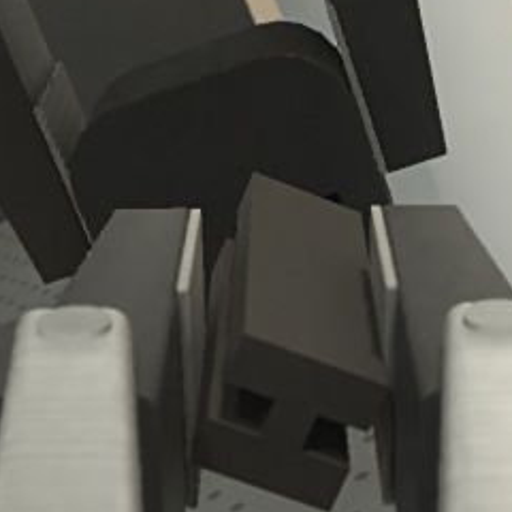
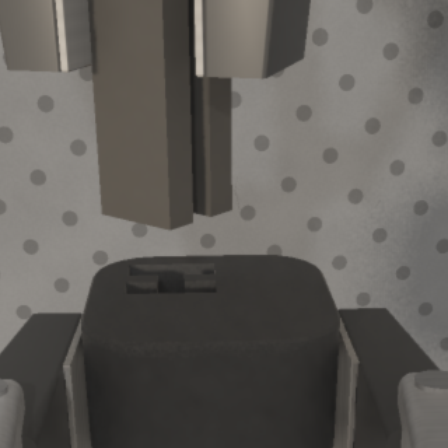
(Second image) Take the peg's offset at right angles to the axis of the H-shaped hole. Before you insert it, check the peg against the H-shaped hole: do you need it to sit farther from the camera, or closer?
Farther

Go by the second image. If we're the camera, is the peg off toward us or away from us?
toward us

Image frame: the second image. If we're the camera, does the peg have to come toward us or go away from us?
away from us
